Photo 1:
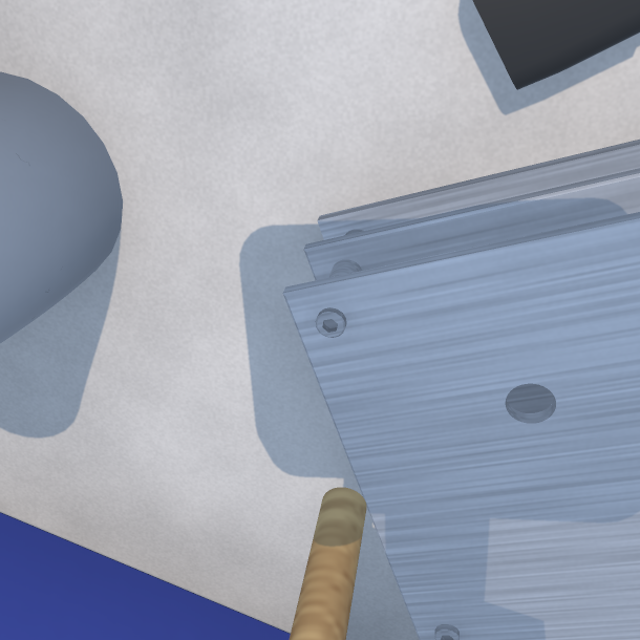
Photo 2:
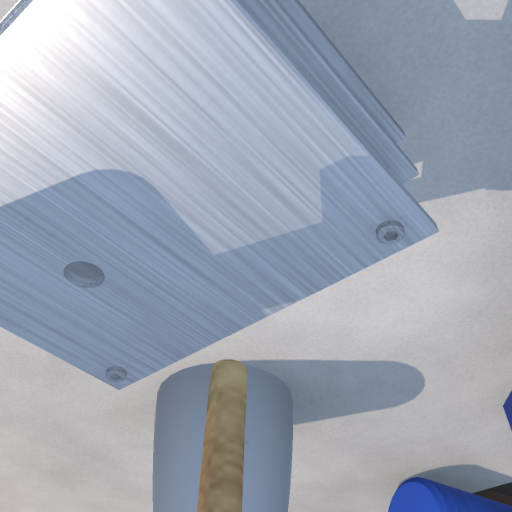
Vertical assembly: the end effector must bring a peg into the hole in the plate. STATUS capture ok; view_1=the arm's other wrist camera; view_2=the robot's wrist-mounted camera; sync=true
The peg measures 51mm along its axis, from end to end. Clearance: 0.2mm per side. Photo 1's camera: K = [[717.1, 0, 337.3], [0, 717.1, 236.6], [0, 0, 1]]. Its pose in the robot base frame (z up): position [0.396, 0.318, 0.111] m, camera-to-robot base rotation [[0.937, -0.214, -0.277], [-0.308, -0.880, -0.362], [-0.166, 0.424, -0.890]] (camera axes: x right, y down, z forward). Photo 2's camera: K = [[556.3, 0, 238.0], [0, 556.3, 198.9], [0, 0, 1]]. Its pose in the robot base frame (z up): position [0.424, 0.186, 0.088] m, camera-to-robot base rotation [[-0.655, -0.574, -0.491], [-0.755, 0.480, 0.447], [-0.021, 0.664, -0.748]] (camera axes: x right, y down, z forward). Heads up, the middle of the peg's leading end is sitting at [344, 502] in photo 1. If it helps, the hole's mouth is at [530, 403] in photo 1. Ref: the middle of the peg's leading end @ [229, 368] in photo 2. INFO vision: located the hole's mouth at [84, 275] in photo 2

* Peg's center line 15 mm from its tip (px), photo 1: [327, 589]
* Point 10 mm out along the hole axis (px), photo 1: [536, 453]
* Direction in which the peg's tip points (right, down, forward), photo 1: [0.15, -0.40, 0.90]
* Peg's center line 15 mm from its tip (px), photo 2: [223, 452]
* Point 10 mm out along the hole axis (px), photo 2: [69, 324]
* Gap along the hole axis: 6.7 mm
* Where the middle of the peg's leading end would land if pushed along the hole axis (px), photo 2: [230, 336]
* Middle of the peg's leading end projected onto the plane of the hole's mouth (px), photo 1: [351, 469]
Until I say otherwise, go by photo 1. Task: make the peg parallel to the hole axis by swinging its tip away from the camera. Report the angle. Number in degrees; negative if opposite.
-1
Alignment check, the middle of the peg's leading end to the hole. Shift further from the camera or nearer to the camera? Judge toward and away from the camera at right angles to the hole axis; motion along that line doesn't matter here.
Nearer
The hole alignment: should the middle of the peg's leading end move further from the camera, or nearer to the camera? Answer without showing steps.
Nearer
